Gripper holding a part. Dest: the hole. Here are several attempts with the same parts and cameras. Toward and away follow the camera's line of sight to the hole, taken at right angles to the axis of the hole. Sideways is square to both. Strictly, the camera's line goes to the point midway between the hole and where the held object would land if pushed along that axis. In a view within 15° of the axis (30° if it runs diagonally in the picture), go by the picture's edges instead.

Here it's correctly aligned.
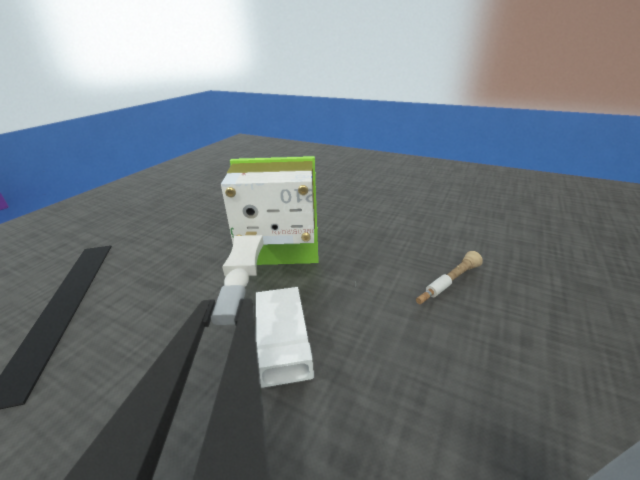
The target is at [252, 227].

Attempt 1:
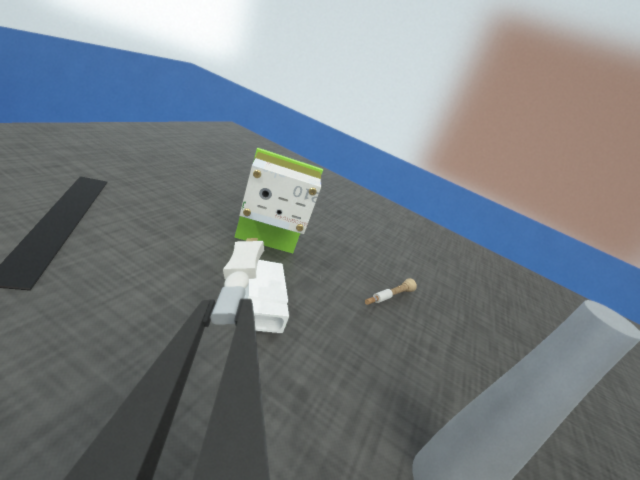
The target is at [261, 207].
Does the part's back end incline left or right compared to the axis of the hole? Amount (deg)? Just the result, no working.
Left, 1°
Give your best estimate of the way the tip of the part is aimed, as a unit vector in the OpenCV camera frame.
[-0.01, -0.47, 0.88]
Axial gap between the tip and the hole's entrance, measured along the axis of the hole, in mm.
60.2 mm

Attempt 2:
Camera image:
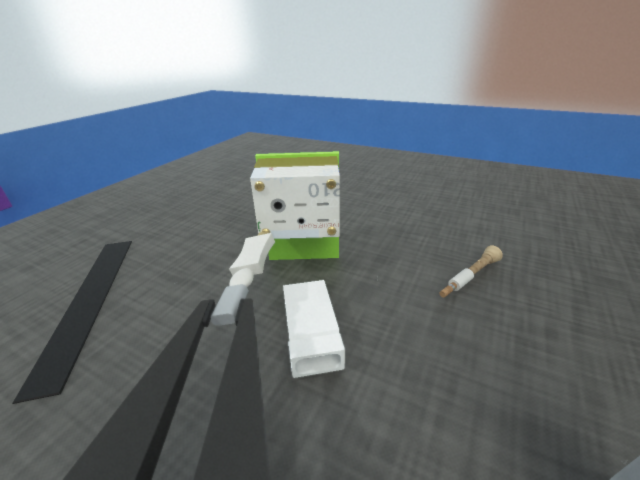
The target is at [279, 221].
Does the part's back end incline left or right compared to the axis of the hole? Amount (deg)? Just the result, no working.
Left, 6°
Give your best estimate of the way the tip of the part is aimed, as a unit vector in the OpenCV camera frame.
[0.10, -0.53, 0.84]
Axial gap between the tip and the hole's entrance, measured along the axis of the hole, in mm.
11.0 mm

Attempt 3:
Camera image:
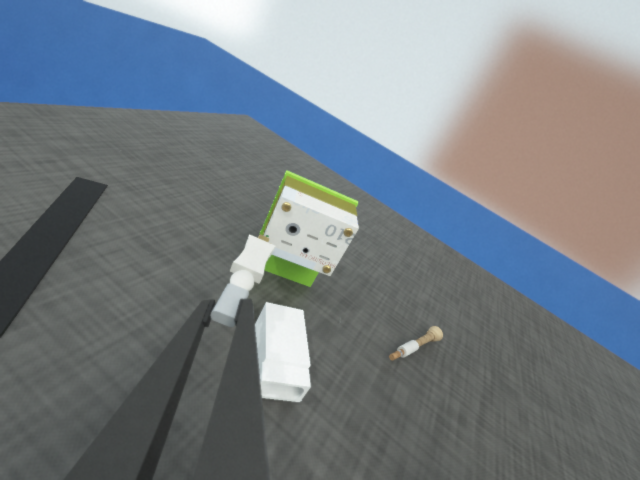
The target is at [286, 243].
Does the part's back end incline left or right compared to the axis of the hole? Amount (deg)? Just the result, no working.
Left, 5°
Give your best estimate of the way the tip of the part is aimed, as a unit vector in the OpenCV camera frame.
[0.10, -0.49, 0.87]
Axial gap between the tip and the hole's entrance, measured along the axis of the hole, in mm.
10.4 mm

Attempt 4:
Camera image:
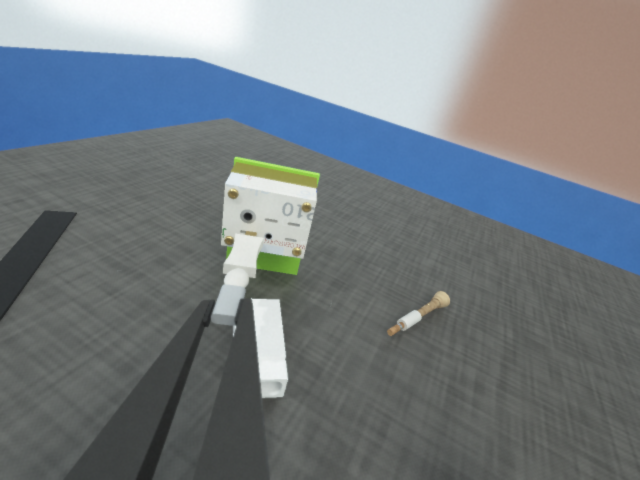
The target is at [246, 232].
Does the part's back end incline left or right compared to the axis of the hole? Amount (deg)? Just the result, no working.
0°
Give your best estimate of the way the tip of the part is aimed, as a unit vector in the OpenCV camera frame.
[-0.01, -0.53, 0.85]
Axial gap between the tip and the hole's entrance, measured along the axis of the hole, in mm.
0.2 mm

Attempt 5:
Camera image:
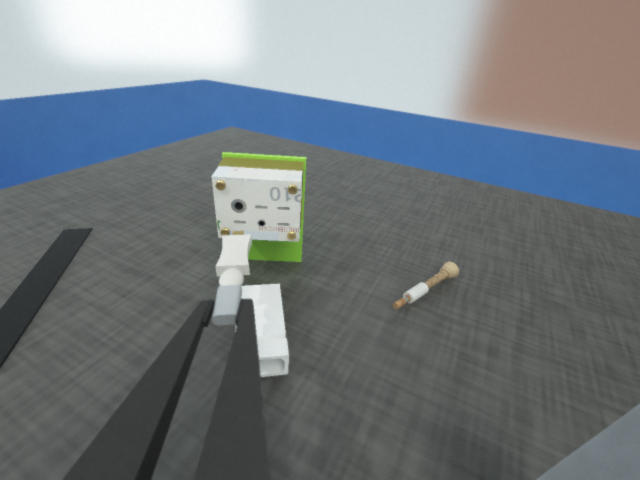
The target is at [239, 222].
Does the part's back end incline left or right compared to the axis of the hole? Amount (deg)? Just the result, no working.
Right, 6°
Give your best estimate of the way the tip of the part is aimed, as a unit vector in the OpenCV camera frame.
[-0.13, -0.54, 0.83]
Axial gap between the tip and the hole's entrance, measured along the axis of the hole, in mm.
10.8 mm

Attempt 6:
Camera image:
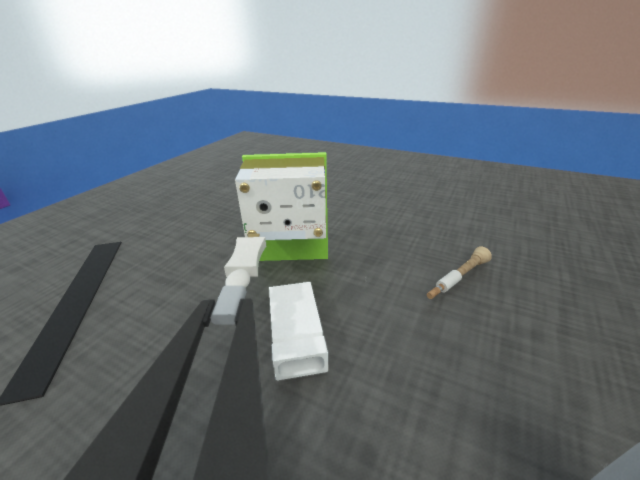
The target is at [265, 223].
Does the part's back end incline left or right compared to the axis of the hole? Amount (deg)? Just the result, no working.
Left, 2°
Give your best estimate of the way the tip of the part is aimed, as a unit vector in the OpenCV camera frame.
[0.01, -0.51, 0.86]
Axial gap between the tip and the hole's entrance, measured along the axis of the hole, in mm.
9.4 mm

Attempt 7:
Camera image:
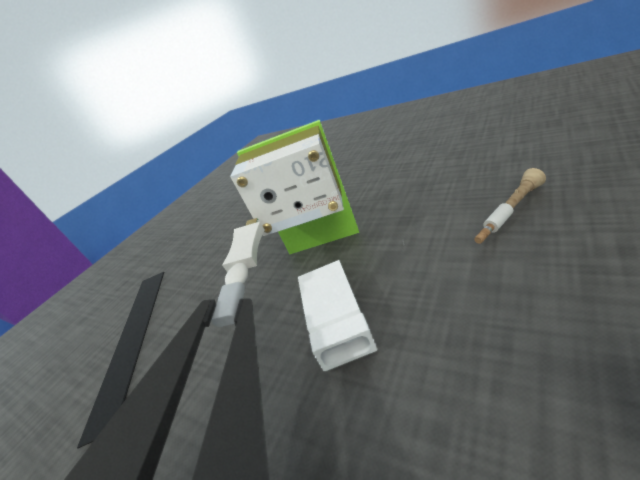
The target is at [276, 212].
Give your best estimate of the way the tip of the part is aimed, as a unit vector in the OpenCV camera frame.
[0.01, -0.64, 0.77]
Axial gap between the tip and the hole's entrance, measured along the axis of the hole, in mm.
0.9 mm
